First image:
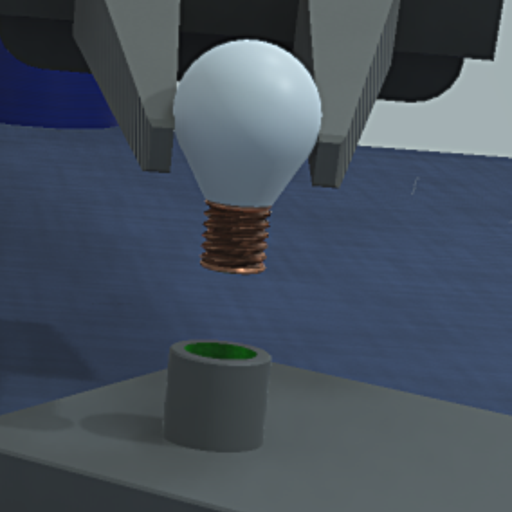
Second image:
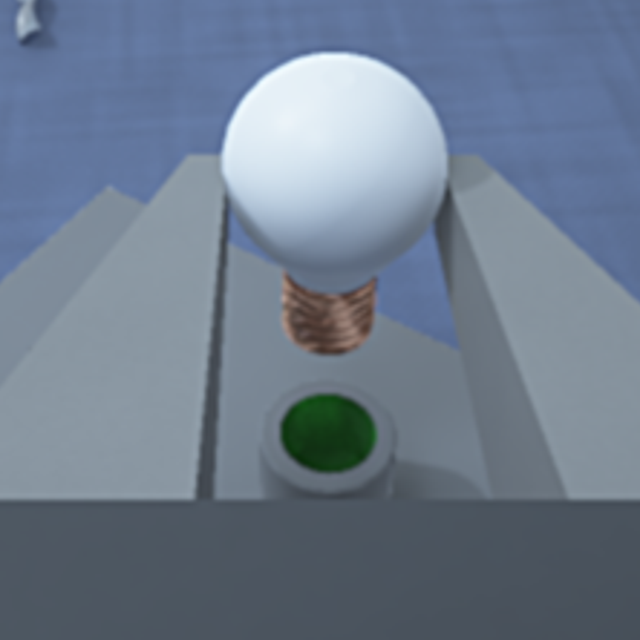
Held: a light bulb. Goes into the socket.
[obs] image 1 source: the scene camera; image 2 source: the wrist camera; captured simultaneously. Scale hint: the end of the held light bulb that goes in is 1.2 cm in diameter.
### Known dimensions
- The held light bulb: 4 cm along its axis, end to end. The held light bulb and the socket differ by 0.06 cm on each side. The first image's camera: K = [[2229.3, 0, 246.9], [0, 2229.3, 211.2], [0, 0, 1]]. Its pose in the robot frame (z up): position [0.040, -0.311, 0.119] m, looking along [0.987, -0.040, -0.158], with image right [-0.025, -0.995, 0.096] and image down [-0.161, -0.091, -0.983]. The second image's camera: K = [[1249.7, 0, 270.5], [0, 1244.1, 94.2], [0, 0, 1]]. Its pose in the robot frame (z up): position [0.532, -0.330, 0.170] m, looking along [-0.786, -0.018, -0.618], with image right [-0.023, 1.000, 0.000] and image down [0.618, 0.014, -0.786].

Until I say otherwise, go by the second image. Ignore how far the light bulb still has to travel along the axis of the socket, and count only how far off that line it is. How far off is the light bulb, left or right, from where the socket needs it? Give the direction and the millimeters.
0.7 mm left
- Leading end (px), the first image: [232, 268]
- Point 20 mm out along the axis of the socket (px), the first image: [231, 241]
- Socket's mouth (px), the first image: [220, 351]
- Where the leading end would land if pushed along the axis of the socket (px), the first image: [223, 357]
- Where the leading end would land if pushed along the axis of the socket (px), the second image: [324, 402]
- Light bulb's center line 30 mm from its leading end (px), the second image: [335, 146]
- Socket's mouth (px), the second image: [328, 432]
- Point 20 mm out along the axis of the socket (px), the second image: [332, 332]
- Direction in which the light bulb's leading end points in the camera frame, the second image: [0.00, 0.79, 0.62]
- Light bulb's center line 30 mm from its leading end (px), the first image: [248, 98]
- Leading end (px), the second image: [328, 323]
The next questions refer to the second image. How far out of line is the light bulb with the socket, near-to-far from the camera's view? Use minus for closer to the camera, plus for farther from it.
+5.0 mm
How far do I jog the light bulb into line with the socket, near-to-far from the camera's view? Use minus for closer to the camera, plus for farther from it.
-5.0 mm
